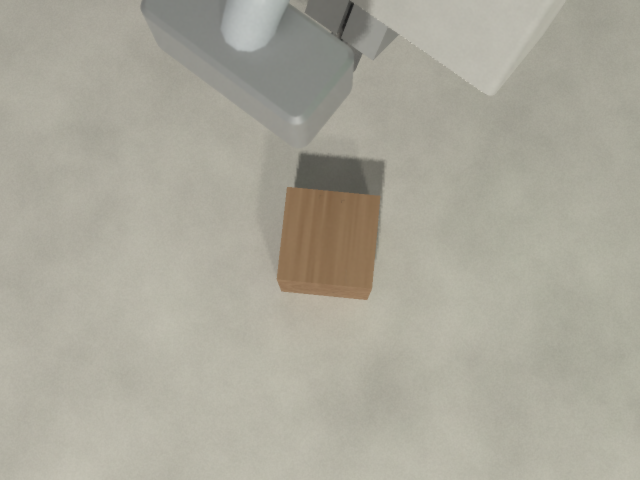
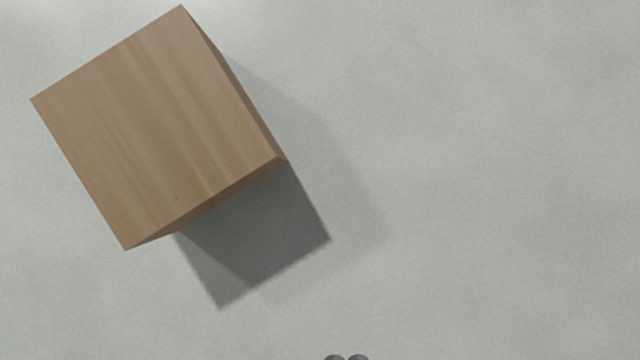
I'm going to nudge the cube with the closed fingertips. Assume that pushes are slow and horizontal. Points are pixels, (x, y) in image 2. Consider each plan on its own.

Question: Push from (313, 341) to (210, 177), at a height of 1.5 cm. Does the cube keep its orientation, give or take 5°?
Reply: Yes

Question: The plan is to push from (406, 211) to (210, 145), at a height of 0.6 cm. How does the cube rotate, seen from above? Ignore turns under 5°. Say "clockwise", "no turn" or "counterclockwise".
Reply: counterclockwise

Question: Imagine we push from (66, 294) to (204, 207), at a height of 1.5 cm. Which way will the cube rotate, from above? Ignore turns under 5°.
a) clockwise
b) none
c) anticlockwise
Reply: c

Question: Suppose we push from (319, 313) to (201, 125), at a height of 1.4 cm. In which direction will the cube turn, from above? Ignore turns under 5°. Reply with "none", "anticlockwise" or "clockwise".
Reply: anticlockwise

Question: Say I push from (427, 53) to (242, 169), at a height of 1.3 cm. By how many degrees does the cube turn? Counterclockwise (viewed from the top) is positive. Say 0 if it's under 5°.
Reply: -37

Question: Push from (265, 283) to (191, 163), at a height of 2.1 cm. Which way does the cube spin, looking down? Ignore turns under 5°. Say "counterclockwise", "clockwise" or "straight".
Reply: straight
